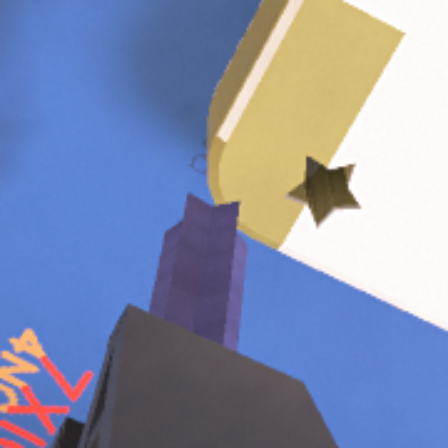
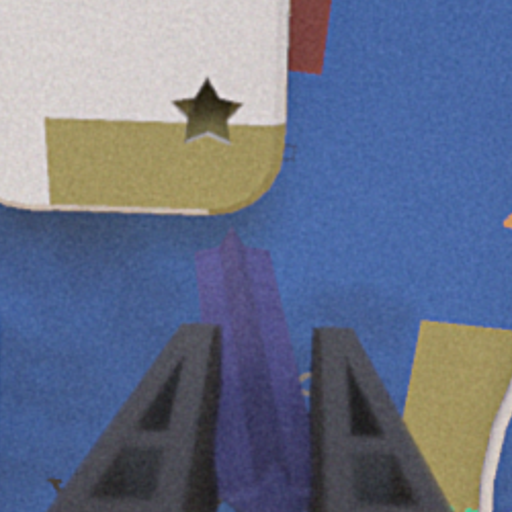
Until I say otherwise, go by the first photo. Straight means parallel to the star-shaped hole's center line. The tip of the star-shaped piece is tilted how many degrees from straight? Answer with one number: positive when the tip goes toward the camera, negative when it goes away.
+6°

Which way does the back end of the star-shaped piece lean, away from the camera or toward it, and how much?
Away from the camera, 6 degrees.

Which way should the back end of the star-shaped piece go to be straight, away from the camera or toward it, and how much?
Toward the camera, 6 degrees.

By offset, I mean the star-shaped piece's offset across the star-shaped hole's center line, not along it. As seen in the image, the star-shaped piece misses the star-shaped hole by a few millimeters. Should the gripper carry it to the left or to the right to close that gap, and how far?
To the right, 13.9 mm

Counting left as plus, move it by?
-13.9 mm

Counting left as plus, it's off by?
13.9 mm

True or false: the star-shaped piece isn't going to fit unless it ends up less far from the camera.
False

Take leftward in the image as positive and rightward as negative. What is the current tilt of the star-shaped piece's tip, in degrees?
-4°

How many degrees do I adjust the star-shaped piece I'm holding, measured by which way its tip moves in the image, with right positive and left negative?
-4°

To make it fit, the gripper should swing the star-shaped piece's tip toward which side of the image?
Left
